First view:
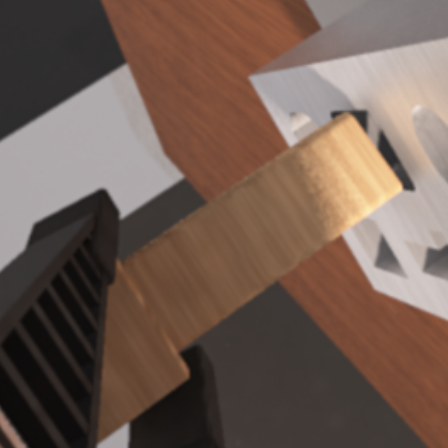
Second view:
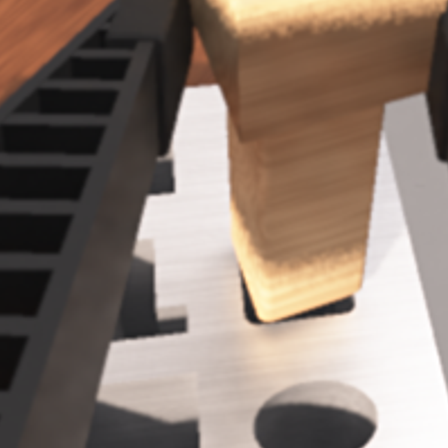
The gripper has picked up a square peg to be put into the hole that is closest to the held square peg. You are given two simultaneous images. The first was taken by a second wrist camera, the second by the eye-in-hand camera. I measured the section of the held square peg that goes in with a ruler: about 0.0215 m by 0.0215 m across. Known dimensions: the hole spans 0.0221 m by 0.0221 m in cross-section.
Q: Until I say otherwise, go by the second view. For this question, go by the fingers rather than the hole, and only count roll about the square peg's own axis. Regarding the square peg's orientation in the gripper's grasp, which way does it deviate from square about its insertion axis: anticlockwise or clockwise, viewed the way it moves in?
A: Anticlockwise
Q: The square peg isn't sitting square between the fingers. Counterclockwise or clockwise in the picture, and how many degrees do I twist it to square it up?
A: Clockwise, 21°
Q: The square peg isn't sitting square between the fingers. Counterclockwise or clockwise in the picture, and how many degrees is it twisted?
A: Counterclockwise, 21°
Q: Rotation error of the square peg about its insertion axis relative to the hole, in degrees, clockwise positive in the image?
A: -12
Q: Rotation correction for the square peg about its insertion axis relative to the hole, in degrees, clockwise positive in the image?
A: +12
